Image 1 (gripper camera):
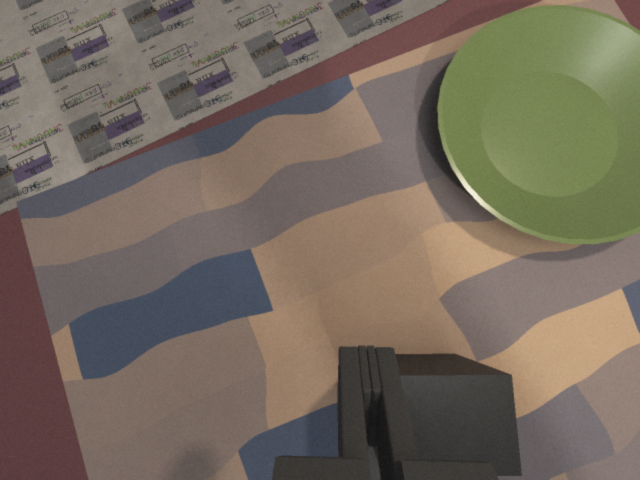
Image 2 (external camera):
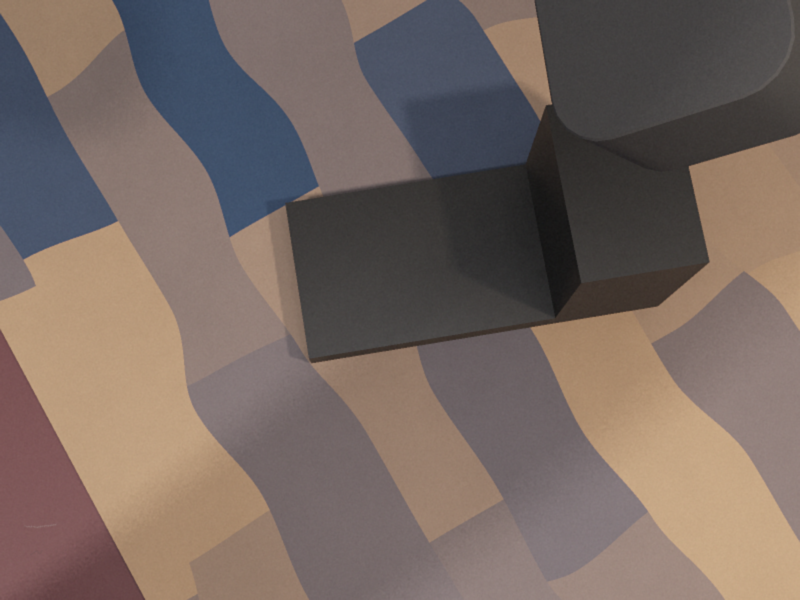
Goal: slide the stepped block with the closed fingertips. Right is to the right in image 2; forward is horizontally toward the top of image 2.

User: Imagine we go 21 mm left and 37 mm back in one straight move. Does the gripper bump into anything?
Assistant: No
